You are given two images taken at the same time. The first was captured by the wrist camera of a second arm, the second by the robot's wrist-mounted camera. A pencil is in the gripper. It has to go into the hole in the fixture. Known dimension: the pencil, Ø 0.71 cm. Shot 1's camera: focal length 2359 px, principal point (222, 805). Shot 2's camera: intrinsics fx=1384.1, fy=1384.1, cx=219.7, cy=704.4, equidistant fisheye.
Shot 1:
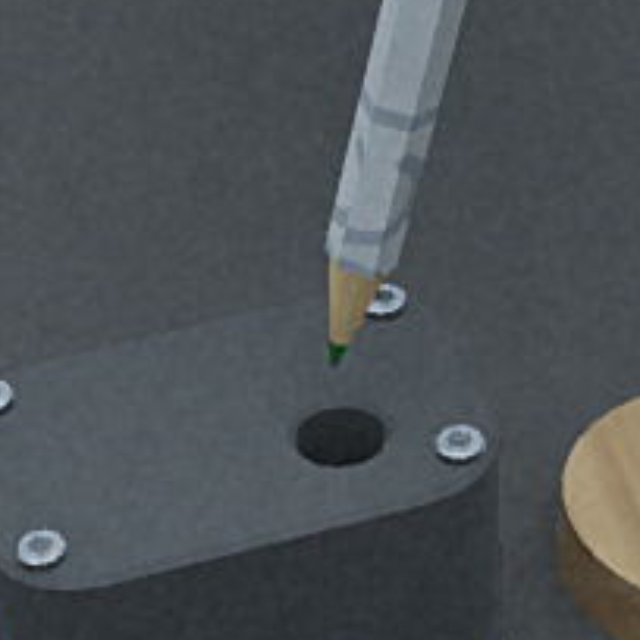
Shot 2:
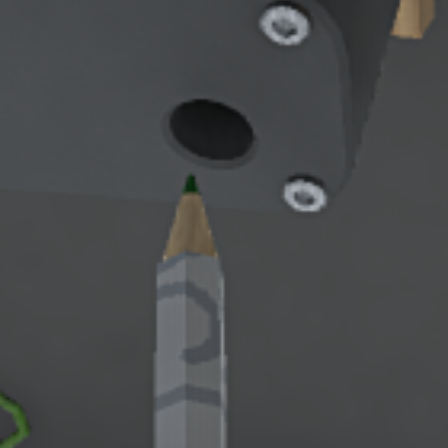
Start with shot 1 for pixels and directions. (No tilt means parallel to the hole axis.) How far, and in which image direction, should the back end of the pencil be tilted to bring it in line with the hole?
15° to the left

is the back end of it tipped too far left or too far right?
right

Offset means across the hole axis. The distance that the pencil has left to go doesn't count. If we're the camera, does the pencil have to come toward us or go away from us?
toward us

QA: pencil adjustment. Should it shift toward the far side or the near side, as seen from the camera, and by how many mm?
Near side, 1 mm

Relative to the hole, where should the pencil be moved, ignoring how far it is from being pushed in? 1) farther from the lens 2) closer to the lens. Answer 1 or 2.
2
